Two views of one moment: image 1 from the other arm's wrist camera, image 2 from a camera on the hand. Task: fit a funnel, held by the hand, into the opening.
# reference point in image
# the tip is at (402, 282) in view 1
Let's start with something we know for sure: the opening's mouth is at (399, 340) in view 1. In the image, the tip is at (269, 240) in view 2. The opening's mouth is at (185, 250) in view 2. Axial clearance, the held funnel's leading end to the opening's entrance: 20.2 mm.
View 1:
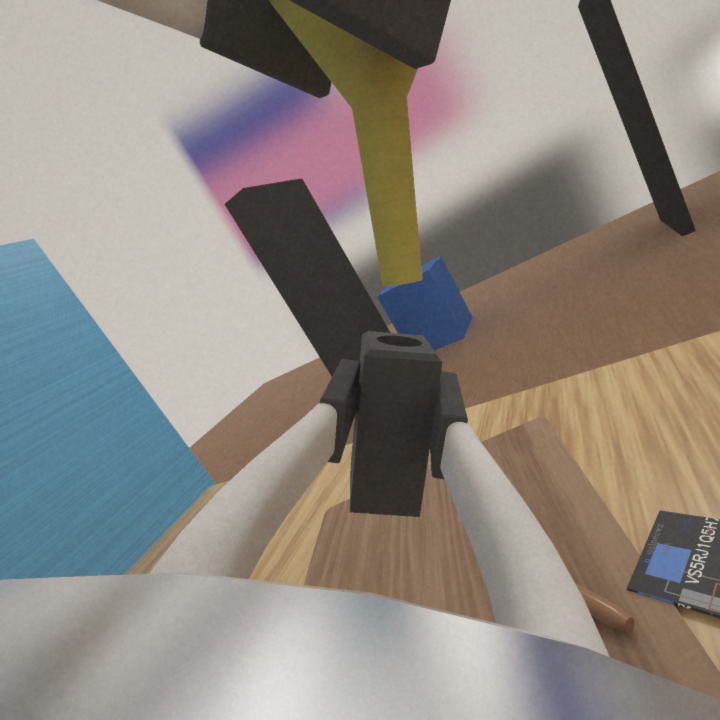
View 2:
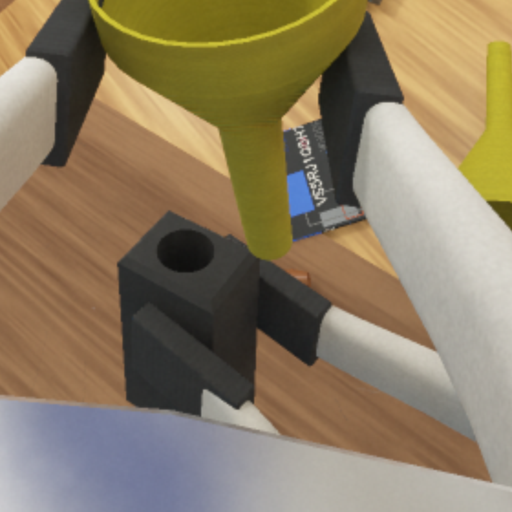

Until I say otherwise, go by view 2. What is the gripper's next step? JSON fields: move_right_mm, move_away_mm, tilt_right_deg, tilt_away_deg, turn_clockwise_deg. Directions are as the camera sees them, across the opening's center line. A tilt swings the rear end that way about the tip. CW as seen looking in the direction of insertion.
{"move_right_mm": -19.2, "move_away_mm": 16.2, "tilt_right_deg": 8, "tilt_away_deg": 11, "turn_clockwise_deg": 0}

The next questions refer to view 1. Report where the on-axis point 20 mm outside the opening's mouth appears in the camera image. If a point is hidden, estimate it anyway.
(406, 276)

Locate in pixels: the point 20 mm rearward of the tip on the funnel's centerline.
(391, 196)

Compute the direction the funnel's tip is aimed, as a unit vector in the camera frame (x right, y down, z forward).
[0.16, 0.95, 0.25]

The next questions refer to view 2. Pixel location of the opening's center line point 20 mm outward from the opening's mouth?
(184, 186)

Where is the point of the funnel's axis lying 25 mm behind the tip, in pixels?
(256, 164)

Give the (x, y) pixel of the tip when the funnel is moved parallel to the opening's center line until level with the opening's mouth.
(266, 307)

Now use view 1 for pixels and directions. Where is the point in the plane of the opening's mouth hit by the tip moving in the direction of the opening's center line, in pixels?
(393, 361)

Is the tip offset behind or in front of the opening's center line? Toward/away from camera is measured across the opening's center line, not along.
in front

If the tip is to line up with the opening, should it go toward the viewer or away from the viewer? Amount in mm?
25.1 mm away
